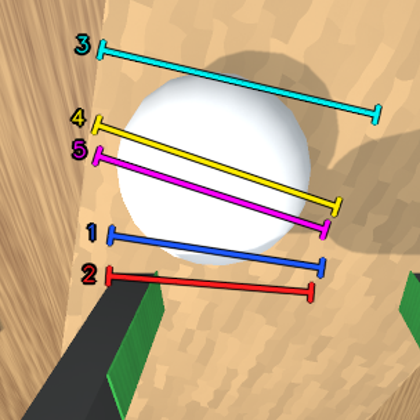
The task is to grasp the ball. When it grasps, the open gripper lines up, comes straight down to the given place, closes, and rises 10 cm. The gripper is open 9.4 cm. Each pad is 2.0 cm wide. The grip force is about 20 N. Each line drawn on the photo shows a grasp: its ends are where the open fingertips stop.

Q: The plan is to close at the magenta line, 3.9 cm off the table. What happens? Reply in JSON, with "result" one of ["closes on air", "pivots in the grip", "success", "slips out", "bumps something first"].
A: {"result": "success"}
